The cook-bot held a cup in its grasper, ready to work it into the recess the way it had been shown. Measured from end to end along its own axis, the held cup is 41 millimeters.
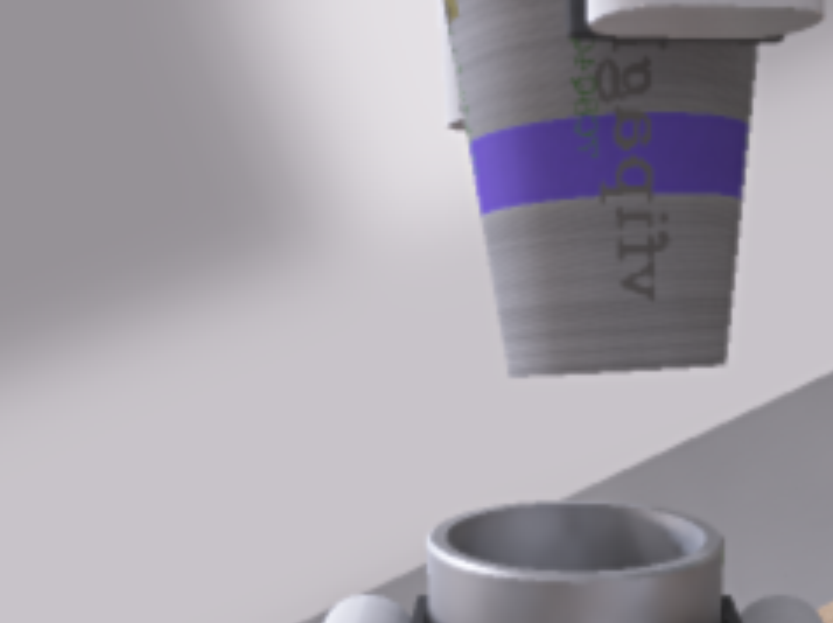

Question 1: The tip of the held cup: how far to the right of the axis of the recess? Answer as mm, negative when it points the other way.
4
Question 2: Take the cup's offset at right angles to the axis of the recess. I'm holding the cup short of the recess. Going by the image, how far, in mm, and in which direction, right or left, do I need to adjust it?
4 mm, left
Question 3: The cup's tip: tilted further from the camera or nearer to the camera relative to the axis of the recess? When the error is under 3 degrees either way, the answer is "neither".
Nearer
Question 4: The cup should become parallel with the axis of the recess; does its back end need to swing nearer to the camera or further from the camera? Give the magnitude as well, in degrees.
Nearer, 8 degrees
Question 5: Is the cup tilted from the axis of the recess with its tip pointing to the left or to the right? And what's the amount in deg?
Right, 3 degrees
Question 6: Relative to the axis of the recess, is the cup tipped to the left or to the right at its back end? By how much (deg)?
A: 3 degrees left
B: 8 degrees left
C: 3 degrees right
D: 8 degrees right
A
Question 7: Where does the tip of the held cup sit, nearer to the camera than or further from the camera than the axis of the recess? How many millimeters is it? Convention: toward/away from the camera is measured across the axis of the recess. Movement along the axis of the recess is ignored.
Further, 10 mm
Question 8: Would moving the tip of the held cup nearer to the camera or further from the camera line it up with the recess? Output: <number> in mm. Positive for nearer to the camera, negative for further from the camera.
10
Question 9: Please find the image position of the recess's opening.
(575, 534)
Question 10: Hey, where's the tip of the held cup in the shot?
(617, 371)
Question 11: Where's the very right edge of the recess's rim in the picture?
(705, 536)
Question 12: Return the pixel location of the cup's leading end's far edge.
(616, 370)
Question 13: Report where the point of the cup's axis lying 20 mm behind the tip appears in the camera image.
(609, 167)
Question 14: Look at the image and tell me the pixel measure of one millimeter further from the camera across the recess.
2.6
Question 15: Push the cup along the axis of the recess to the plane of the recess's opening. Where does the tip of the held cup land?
(613, 511)
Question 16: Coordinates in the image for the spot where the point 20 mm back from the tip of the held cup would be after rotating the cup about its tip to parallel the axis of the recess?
(621, 165)
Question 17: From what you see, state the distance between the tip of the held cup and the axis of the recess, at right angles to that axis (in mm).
10 mm
